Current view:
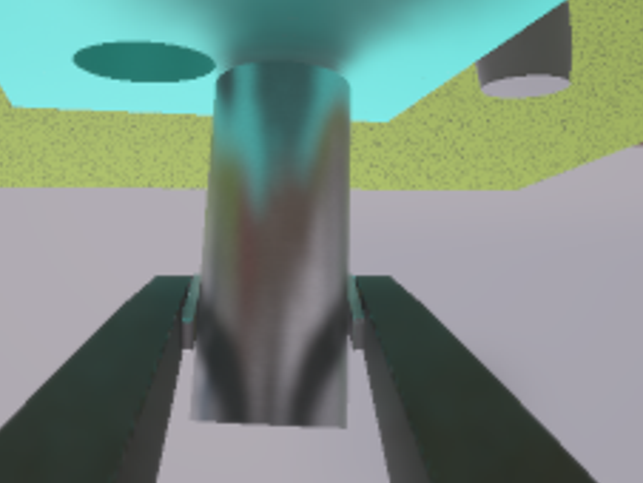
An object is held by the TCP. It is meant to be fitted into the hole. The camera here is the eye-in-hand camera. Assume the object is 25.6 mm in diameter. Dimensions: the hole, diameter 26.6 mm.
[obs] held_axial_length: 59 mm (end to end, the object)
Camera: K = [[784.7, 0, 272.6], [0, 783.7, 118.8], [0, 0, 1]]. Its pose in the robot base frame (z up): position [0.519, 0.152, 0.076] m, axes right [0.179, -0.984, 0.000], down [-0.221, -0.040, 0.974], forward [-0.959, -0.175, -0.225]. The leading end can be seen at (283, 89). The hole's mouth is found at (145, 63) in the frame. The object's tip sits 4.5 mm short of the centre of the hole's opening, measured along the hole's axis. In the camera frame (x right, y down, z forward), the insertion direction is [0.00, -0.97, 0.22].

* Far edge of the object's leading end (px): (277, 113)
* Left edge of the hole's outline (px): (73, 62)
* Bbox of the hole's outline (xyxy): [72, 41, 215, 82]
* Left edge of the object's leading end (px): (215, 84)
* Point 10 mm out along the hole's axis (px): (143, 115)
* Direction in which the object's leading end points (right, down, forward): [0.05, -0.94, 0.35]

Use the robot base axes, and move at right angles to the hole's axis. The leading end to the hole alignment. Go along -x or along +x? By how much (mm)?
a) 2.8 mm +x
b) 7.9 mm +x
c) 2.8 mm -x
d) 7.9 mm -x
c

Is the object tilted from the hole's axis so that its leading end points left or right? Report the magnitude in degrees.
Right, 3 degrees

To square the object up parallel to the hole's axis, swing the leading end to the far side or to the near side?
Near side

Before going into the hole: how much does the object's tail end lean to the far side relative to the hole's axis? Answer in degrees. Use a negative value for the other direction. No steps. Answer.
-7

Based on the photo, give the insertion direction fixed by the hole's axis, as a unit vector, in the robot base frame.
[0.00, 0.00, -1.00]

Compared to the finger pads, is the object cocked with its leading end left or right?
Right

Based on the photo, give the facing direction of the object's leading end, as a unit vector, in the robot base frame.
[-0.12, -0.07, -0.99]

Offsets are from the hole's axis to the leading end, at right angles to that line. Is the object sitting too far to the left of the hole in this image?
No

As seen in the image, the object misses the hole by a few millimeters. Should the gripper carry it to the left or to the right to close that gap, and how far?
To the left, 26.0 mm
